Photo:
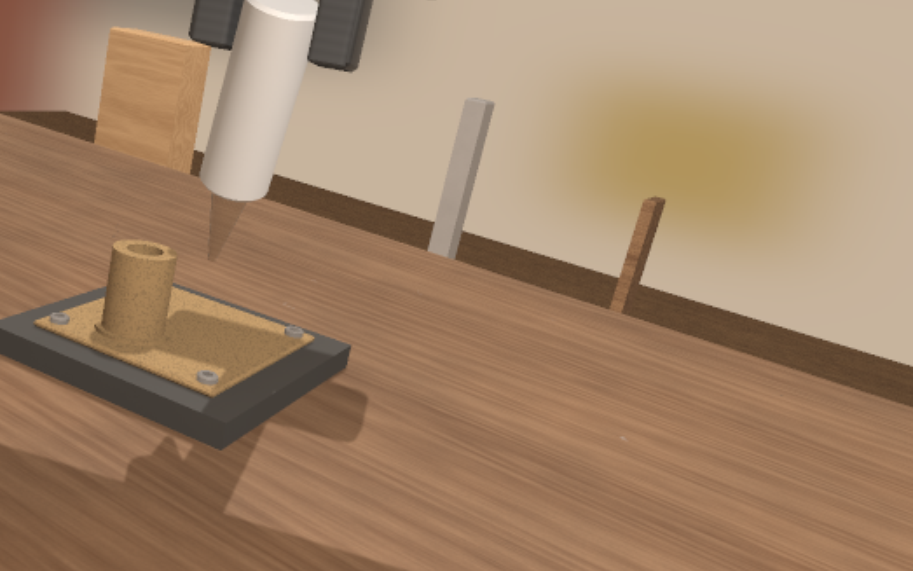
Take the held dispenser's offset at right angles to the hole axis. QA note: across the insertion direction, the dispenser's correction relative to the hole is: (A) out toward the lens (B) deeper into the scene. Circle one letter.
B
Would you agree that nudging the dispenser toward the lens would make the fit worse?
Yes
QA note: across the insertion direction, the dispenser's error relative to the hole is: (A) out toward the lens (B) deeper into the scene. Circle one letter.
A
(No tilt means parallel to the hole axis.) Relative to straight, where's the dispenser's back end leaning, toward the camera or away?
It's leaning toward the camera.
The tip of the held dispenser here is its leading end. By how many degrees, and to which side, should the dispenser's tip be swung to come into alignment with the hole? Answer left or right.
4 degrees, right
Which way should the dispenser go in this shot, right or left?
It should go left.
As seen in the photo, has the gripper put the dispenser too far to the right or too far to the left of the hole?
It has put it too far to the right.
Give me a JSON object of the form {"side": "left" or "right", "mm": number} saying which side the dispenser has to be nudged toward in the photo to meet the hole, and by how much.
{"side": "left", "mm": 19.2}
